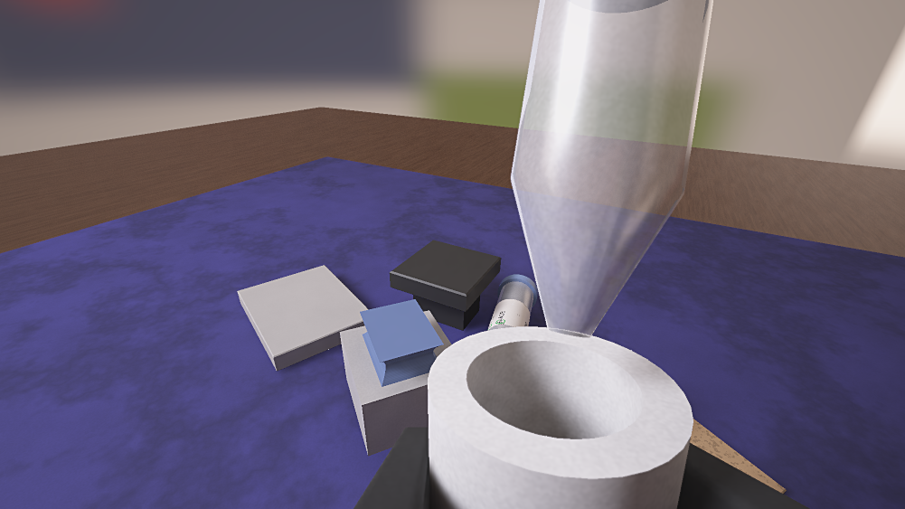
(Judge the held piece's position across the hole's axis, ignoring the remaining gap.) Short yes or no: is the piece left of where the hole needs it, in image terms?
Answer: No
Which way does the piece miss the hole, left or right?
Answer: right
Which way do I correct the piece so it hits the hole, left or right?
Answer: left
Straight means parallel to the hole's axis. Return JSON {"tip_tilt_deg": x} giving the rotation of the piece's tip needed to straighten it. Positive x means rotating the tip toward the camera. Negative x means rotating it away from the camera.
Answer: {"tip_tilt_deg": -19.4}
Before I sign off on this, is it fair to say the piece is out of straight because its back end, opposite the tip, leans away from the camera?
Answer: Yes
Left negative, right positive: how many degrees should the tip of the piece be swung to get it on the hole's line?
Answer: 4.1°
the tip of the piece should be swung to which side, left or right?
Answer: right
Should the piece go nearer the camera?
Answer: No
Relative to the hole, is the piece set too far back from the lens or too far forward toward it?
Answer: Too far forward toward the lens, 2.6 mm.
